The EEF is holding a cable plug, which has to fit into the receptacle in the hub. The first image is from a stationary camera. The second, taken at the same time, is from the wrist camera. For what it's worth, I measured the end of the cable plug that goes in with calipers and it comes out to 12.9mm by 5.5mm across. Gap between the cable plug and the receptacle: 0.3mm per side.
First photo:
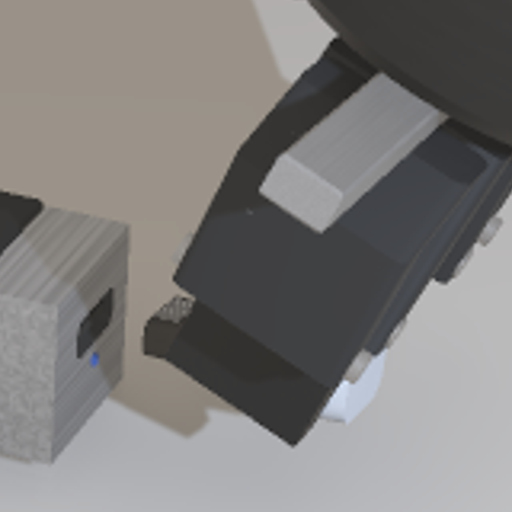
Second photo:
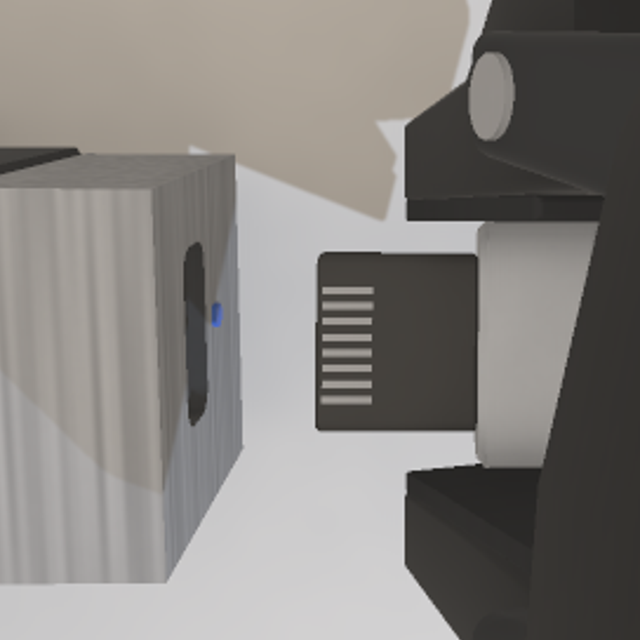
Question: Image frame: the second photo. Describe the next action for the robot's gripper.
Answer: Roll the cable plug 8.5° anticlockwise, as seen from its back end. Move the cable plug 0.5 mm toward the top of the picture and 2.0 mm further from the camera. Then guide it straight in.
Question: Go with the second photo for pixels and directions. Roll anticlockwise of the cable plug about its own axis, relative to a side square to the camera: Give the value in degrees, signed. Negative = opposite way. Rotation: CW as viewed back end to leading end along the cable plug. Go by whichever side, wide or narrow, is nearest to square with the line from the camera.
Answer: 6.5
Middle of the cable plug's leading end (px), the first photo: (159, 324)
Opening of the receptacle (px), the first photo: (95, 323)
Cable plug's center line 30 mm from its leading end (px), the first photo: (363, 376)
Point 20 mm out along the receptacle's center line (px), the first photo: (229, 353)
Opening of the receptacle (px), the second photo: (196, 333)
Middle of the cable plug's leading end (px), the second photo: (319, 340)
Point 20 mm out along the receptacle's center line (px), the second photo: (463, 333)
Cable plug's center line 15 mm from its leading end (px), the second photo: (523, 341)
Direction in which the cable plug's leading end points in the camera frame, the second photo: [-1.00, -0.01, -0.07]
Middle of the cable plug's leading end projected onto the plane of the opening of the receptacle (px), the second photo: (189, 340)
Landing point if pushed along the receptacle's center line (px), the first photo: (95, 310)
